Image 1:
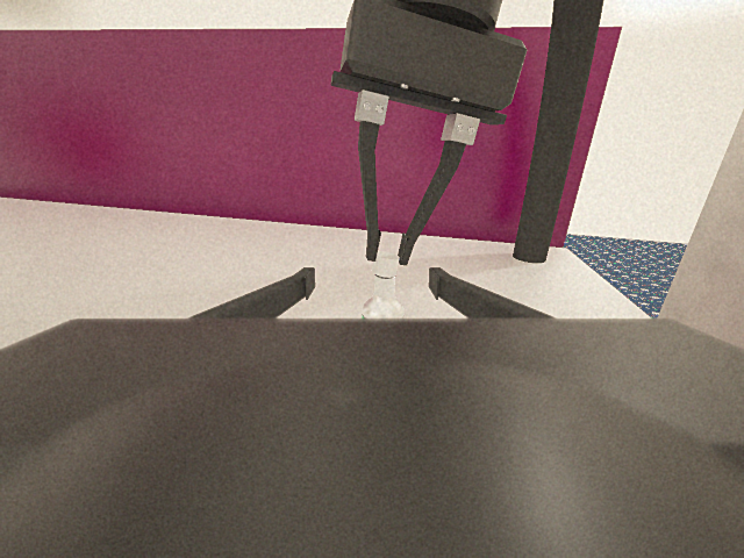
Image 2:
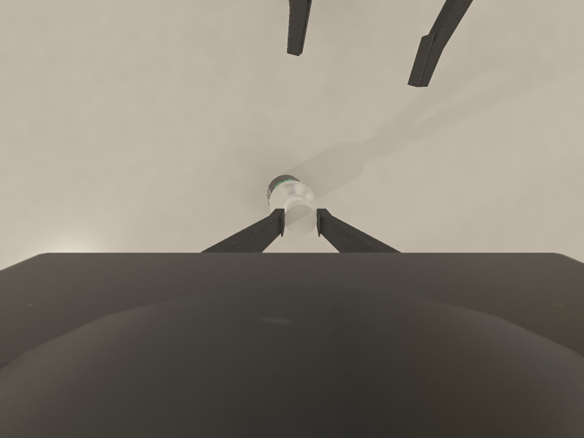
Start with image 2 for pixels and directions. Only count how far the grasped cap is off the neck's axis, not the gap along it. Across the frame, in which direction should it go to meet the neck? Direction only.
left

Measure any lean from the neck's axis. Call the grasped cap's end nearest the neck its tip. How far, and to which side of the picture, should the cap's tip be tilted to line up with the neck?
8.5° to the left
